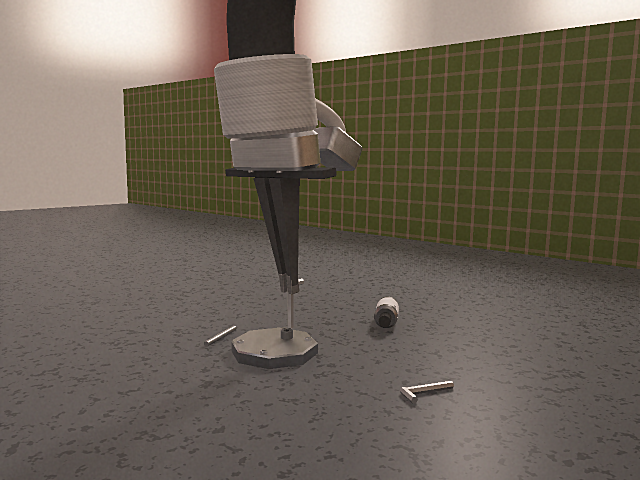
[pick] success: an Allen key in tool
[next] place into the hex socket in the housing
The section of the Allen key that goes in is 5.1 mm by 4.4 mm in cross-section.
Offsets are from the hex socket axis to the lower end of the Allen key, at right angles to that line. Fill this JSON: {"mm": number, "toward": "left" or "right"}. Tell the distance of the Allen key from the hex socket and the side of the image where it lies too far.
{"mm": 2.8, "toward": "right"}
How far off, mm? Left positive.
-2.8 mm
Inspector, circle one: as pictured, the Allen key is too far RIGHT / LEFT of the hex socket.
Right
